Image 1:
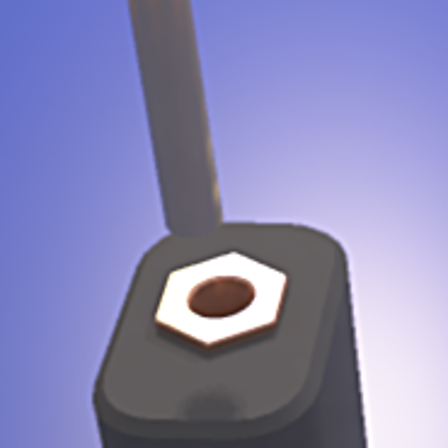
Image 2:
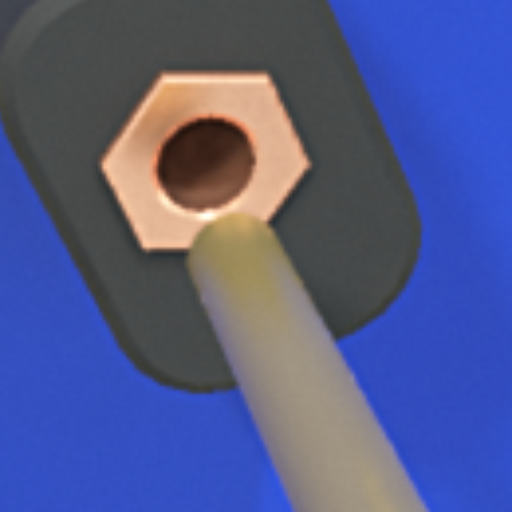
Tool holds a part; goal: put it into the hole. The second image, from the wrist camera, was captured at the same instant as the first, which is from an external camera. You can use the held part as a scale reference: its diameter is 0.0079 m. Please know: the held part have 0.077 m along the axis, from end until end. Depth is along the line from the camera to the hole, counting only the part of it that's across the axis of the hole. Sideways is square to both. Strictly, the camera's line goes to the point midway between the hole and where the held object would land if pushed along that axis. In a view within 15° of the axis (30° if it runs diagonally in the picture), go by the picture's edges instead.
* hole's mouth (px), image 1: (221, 296)
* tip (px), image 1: (194, 219)
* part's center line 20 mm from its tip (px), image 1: (175, 100)
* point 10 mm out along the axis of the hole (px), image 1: (212, 241)
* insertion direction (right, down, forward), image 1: [0.00, 0.83, 0.56]
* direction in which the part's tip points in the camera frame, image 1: [0.00, 0.83, 0.56]
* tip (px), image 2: (233, 256)
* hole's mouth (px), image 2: (206, 167)
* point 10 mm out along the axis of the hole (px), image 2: (226, 204)
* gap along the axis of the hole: 16 mm
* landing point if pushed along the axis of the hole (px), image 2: (202, 193)
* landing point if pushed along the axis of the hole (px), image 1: (208, 306)
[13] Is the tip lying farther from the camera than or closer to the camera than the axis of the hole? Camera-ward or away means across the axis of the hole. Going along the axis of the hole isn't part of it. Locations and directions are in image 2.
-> farther
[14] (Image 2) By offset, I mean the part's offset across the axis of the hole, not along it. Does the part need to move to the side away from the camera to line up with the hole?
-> No
